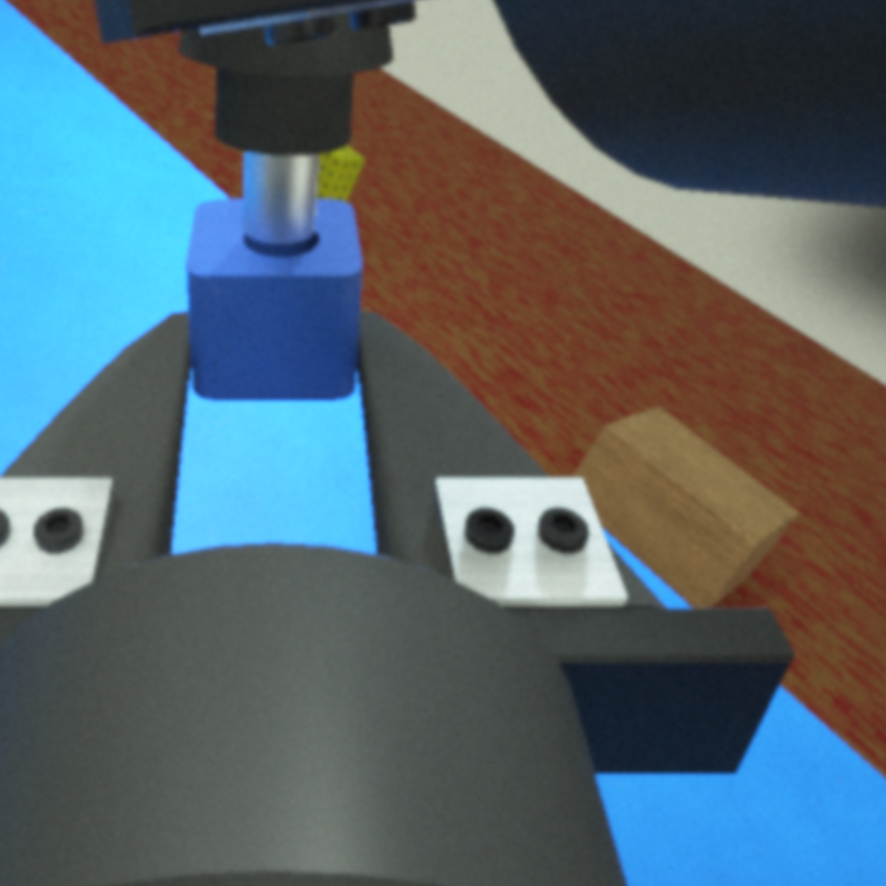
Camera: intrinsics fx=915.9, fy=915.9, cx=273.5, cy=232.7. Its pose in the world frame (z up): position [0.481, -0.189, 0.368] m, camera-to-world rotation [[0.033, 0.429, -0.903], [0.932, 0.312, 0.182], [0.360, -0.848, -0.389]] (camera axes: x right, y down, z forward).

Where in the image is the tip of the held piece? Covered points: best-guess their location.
(278, 230)

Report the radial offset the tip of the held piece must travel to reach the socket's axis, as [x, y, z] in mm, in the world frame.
[0.0, 0.4, 0.2]

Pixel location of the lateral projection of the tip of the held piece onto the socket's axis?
(281, 230)

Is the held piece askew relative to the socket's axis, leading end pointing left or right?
left

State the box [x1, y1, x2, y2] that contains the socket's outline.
[242, 220, 319, 257]

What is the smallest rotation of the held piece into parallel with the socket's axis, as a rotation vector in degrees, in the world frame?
[2, 5, 2]

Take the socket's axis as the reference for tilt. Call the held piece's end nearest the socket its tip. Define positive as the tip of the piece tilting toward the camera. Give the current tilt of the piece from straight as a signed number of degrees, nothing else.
5.3

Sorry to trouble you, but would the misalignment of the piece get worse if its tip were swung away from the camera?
No

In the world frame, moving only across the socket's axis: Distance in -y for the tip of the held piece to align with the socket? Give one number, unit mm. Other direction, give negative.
0

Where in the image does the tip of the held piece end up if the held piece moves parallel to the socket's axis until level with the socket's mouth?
(278, 238)

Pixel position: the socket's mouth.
(281, 238)

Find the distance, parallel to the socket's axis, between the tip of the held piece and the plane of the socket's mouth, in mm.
1 mm

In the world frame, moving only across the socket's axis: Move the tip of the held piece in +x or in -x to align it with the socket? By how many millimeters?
0 mm

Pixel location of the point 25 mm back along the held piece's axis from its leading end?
(285, 67)
